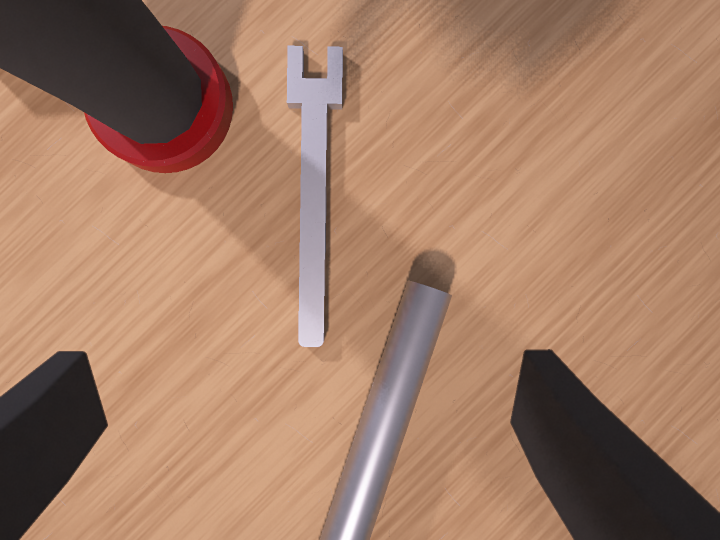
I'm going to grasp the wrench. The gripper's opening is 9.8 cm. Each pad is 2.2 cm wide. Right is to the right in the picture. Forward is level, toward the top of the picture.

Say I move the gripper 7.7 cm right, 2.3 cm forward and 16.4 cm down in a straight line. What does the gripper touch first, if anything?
Nothing
